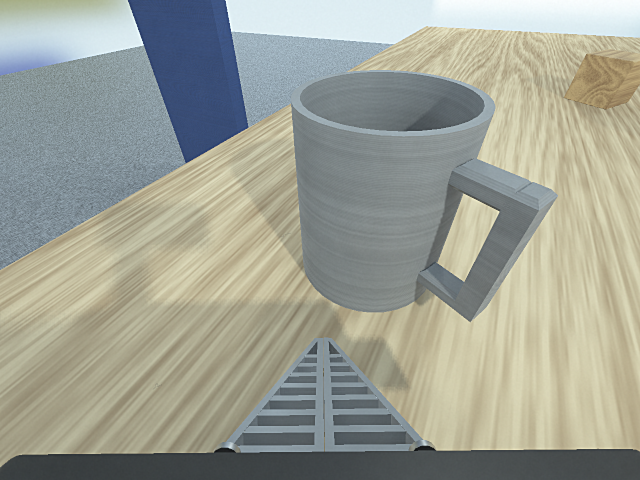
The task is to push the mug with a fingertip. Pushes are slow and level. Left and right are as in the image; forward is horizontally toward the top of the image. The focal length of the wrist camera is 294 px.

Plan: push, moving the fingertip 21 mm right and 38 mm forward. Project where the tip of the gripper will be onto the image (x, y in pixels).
[363, 275]

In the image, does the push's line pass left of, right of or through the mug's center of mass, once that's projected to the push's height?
Through it

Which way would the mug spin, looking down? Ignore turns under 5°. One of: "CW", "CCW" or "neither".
neither
